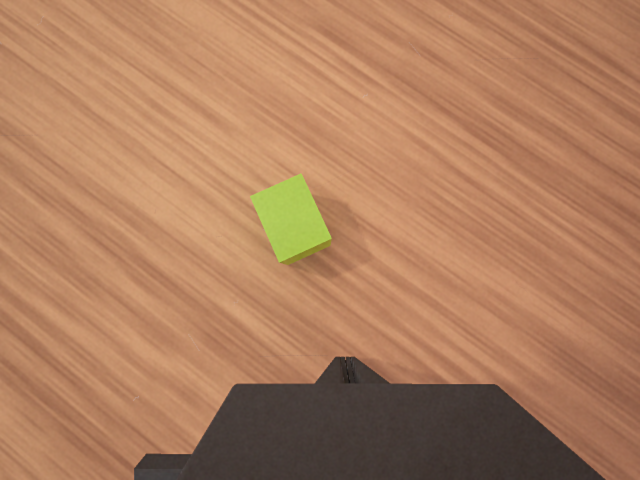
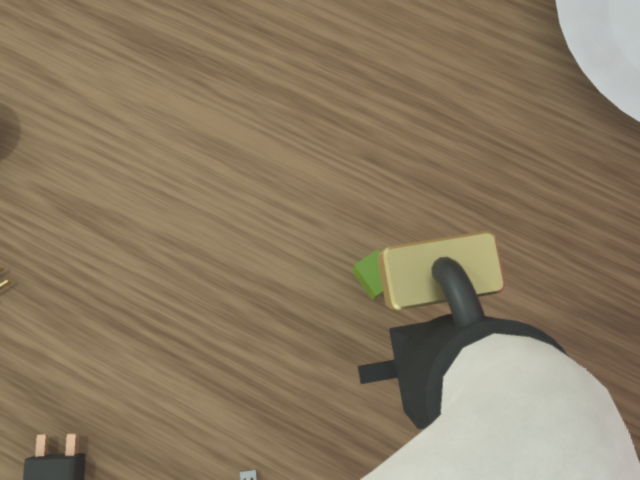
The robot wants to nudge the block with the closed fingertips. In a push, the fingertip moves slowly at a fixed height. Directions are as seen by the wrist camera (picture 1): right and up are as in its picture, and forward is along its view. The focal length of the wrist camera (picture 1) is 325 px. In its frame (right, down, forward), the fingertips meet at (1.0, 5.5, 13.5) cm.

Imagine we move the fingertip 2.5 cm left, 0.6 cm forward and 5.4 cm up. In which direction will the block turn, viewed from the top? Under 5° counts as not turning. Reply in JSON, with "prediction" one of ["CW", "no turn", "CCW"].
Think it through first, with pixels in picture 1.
The push goes from (345, 373) to (286, 244).
In picture 1, it goes mostly up.
The center of mass is at (294, 223).
The push's line passes left of the center of mass.
Pushing up, left of the center of mass, turns it clockwise.
Answer: {"prediction": "CW"}

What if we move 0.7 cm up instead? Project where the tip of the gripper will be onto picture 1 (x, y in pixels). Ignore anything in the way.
(345, 357)
